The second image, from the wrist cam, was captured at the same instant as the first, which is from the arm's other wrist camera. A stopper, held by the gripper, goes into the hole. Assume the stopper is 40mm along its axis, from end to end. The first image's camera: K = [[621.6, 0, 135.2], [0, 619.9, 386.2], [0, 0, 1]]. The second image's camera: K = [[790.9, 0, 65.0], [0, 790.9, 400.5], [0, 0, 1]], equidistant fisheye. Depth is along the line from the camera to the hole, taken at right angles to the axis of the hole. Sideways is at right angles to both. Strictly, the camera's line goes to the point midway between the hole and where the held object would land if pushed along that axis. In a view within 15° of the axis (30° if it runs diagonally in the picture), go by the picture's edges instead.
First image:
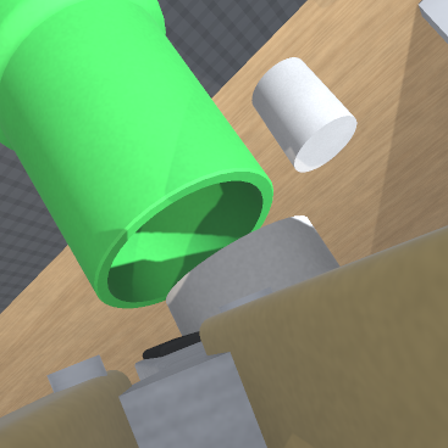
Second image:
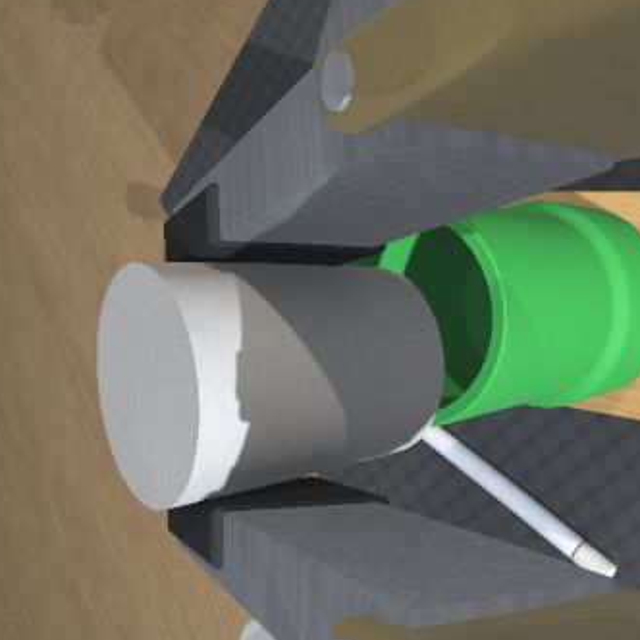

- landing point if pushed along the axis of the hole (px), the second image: (404, 356)
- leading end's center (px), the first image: (236, 263)
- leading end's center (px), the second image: (379, 360)
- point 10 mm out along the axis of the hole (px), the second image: (369, 317)
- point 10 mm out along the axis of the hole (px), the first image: (214, 291)
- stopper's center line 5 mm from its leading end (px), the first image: (249, 287)
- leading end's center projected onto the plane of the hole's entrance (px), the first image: (217, 236)
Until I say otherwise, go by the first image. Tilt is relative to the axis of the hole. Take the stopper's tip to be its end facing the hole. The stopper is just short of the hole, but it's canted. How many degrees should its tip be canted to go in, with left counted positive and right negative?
+3.7°
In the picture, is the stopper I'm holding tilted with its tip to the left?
No
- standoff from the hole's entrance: 6.5 mm
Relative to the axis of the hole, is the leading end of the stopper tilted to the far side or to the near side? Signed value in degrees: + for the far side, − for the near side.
-9.2
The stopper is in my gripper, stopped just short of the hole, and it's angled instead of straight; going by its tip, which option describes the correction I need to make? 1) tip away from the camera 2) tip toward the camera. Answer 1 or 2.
1
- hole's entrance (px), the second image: (409, 314)
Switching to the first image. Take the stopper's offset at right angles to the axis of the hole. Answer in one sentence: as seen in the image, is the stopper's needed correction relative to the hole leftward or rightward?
Its needed correction is leftward.
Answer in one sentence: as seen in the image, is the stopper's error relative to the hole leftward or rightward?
Its error is rightward.
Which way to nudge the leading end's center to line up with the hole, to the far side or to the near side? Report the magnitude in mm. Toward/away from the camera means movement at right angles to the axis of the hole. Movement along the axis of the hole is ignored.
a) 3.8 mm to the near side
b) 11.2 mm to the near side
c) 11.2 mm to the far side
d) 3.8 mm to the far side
a
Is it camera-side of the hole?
No.
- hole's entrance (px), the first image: (186, 247)
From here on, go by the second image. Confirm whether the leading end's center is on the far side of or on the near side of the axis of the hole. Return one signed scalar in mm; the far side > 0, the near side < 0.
2.0
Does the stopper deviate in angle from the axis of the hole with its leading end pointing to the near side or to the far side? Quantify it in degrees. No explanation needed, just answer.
near side, 9.8°
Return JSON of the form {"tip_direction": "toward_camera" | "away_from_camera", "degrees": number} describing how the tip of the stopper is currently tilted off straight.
{"tip_direction": "toward_camera", "degrees": 9.8}
